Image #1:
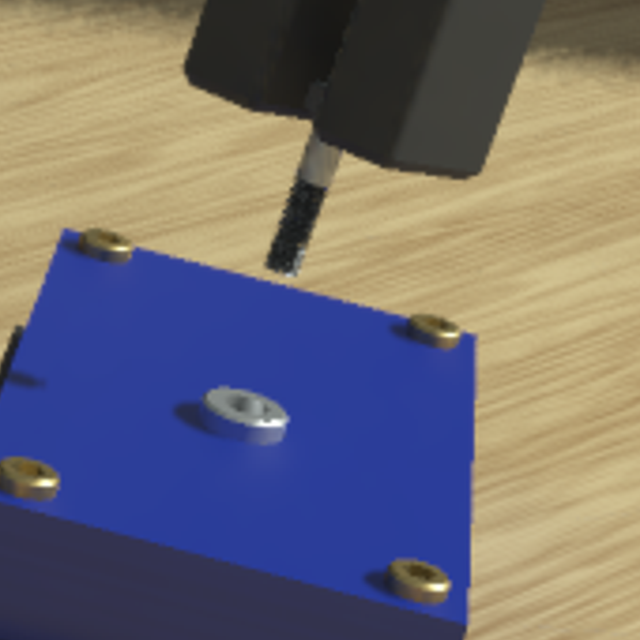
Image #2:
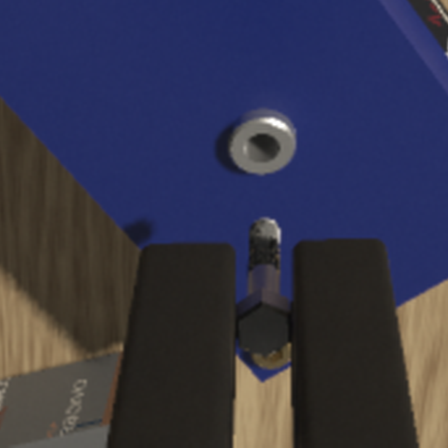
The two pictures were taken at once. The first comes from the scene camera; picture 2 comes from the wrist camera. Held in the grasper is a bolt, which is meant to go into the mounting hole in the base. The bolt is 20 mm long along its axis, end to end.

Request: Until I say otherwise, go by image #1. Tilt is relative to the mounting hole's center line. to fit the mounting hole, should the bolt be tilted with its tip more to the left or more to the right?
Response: right

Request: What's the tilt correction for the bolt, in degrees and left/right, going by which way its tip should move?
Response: 5° right

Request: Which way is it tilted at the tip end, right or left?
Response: left

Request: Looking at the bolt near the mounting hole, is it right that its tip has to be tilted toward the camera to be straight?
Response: No

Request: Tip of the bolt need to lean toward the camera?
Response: No

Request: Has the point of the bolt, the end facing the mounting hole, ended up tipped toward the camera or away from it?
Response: Toward the camera
